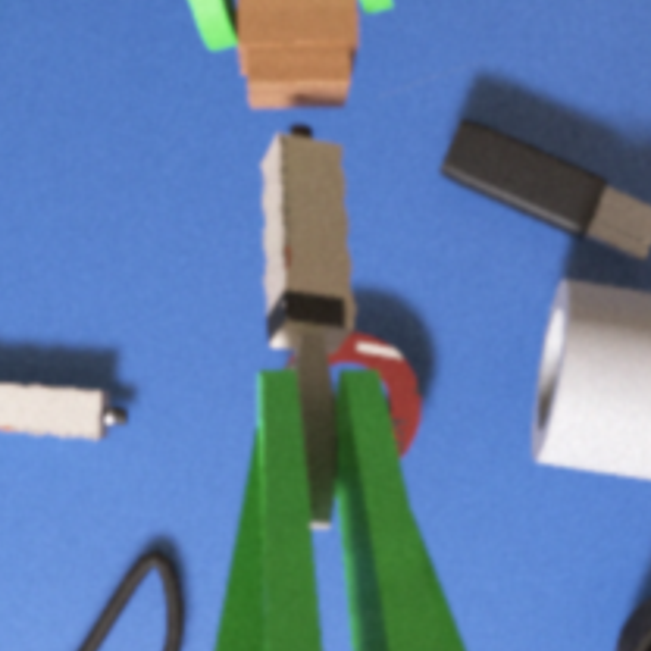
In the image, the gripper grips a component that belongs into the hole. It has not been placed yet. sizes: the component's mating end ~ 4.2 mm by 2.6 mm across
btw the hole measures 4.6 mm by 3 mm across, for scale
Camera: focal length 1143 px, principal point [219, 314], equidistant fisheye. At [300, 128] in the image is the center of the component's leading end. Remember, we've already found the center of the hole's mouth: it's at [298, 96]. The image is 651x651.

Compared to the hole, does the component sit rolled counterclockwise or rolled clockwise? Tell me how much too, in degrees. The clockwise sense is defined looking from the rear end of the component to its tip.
Hard to tell from this view: somewhere between 58 degrees clockwise and 1 degree counterclockwise. A closer look or another angle would help.
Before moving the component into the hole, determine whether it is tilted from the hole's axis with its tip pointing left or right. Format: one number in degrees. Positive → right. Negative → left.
-1
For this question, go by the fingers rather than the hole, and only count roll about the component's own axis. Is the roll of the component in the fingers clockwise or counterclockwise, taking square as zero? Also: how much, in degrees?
Unclear from this view: probably between 41 degrees clockwise and 19 degrees counterclockwise. I'd look again from closer, or from another side.
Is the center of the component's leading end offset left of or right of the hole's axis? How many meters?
0.0003 m right
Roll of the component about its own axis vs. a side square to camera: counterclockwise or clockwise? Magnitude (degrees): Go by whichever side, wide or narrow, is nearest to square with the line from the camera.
Can't tell exactly from this view: somewhere between 67 degrees clockwise and 8 degrees clockwise. A closer look or another angle would help.
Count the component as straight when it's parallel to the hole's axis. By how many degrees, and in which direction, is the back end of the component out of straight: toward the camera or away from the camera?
25°, toward the camera
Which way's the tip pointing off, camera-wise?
Away from the camera.
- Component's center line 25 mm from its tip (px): [306, 251]
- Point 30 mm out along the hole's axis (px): [301, 270]
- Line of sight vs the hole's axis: 74 degrees
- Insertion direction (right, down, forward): [-0.01, -1.00, 0.08]
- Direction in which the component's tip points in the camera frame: [0.00, -0.87, 0.50]
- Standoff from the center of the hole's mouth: 0.0056 m
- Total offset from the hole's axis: 0.0004 m
